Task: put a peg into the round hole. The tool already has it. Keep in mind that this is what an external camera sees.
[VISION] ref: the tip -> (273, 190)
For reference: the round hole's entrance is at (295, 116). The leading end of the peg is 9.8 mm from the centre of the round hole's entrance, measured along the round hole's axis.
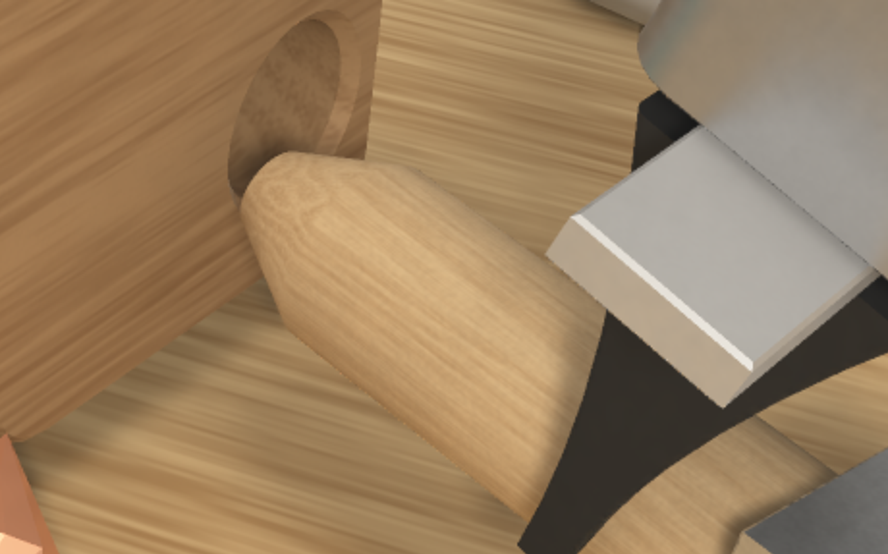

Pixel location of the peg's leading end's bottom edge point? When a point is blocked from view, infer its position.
(248, 228)

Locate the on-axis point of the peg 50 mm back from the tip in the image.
(551, 402)

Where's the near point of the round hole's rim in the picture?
(252, 96)

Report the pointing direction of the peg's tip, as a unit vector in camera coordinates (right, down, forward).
[-0.62, -0.59, 0.52]

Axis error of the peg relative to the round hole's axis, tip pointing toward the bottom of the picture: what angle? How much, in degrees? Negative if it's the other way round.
-11

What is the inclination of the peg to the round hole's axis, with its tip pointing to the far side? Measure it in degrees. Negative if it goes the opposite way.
4

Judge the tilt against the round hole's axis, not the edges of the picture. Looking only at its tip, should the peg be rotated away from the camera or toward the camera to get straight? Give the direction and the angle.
Toward the camera, 4°

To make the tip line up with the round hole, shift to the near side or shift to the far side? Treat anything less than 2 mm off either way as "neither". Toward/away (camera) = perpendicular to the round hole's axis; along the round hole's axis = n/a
Far side

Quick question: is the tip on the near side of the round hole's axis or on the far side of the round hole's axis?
Near side
